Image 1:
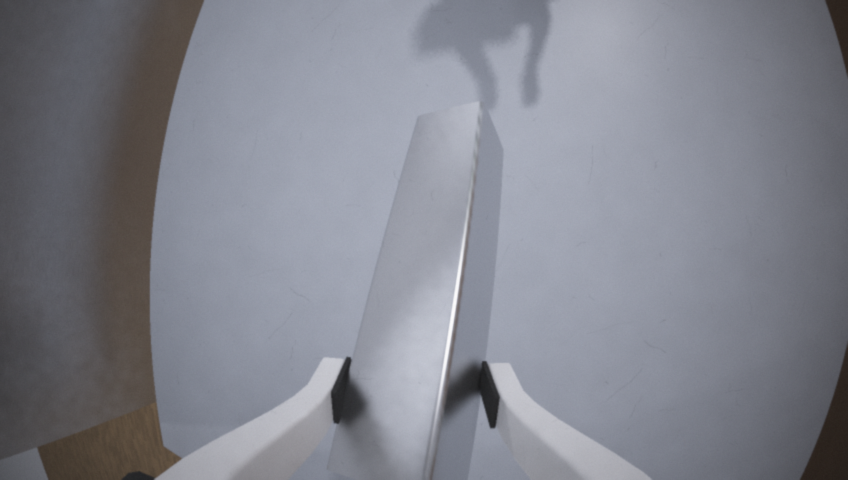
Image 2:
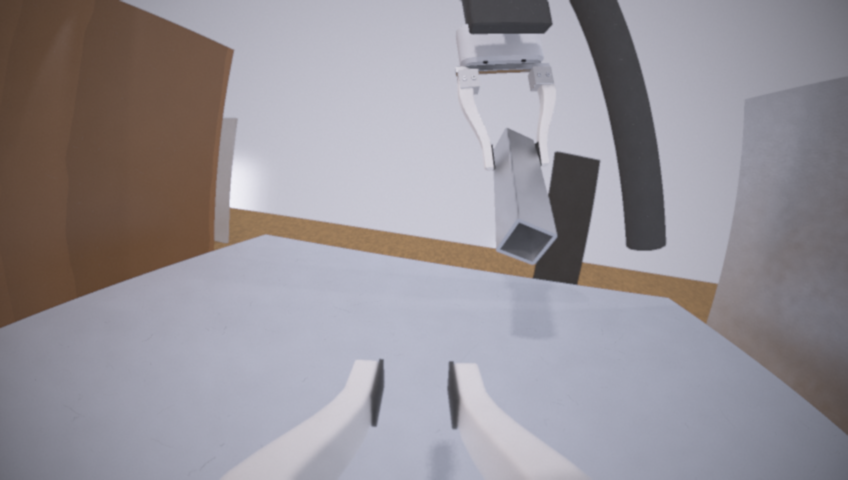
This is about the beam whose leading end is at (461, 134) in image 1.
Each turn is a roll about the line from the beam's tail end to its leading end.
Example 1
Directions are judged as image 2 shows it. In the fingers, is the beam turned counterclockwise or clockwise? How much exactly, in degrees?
Clockwise, 26°
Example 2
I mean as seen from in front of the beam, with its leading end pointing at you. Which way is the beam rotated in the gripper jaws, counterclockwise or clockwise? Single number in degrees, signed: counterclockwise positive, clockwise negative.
-26
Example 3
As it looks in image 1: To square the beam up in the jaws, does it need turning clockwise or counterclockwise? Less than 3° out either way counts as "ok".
Clockwise
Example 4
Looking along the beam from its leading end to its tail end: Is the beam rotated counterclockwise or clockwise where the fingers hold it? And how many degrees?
Clockwise, 26°
